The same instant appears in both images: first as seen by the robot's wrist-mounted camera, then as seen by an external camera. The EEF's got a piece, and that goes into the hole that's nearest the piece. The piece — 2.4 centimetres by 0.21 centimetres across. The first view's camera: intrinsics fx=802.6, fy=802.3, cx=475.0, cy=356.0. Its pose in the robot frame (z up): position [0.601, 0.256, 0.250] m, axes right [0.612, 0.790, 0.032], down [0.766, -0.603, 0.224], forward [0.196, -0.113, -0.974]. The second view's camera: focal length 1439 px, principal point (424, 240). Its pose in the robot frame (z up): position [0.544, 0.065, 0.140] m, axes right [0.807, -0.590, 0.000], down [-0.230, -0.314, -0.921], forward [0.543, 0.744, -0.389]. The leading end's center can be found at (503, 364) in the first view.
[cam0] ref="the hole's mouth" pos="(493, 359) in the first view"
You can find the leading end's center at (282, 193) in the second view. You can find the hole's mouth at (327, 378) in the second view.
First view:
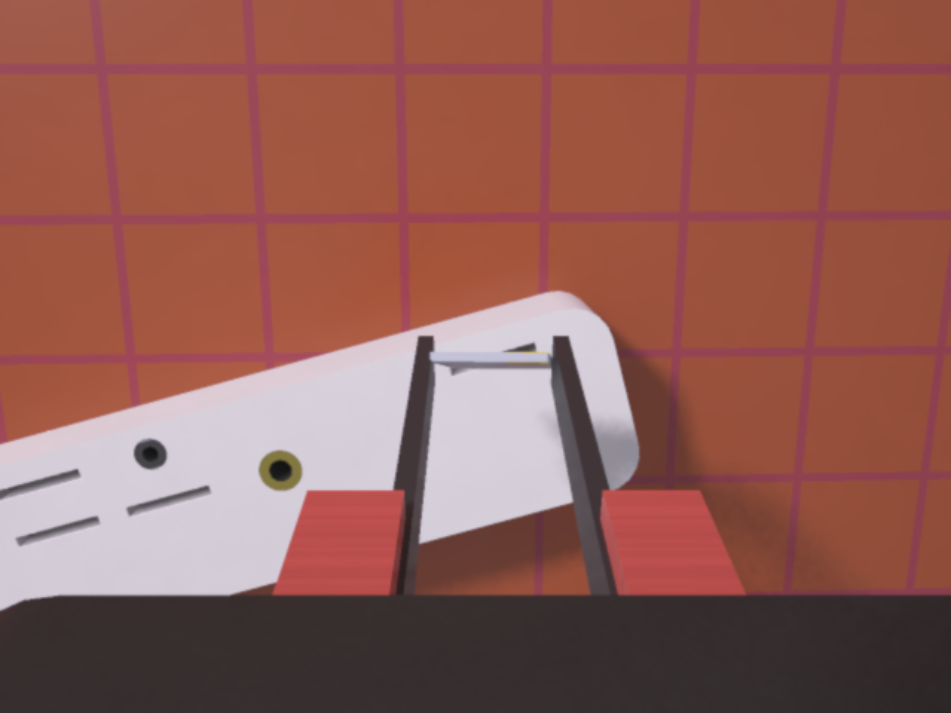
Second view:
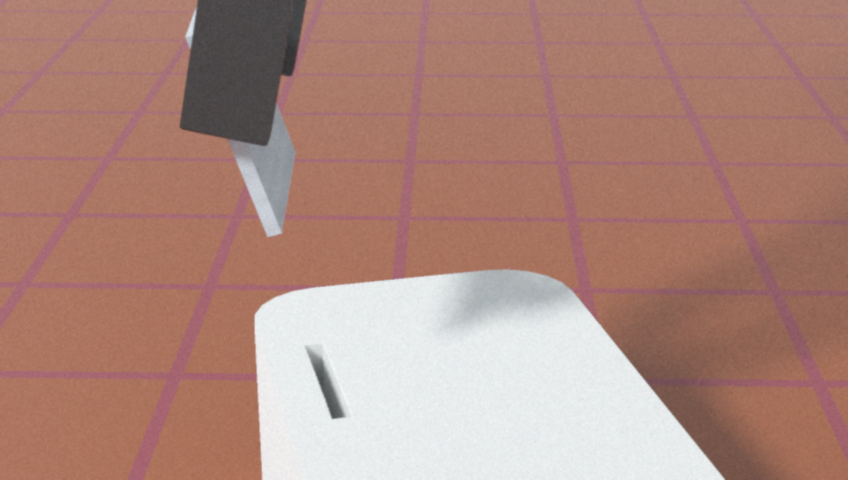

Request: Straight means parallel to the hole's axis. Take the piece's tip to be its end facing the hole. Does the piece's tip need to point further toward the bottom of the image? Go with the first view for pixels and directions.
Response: No

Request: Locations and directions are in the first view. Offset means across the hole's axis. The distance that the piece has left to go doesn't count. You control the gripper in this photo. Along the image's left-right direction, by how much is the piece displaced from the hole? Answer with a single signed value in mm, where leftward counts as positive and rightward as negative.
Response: -0.7 mm

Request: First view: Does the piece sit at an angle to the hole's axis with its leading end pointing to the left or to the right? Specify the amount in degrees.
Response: 9° right

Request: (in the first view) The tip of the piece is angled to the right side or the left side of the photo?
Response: It is angled to the right side.

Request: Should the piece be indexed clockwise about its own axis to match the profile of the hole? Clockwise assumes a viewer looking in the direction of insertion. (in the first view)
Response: No

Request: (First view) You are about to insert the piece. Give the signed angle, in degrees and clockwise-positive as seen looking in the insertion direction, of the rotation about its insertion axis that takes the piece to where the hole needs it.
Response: -15°

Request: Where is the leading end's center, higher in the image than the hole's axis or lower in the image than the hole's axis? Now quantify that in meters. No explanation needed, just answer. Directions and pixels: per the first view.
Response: 0.0059 m higher
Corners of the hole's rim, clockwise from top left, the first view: (449, 366), (535, 342), (537, 352), (451, 376)
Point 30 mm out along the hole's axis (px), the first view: (500, 387)
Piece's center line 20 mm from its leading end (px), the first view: (494, 360)
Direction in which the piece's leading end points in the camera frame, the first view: [0.12, 0.06, 0.99]
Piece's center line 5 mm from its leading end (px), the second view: (271, 165)
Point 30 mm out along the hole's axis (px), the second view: (321, 198)
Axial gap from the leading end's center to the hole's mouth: 0.0304 m
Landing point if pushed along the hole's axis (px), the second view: (290, 375)
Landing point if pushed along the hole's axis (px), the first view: (496, 338)

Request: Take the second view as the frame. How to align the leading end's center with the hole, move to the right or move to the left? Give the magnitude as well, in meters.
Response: 0.0057 m right

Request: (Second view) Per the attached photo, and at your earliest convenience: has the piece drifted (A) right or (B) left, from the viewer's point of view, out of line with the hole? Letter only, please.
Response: B
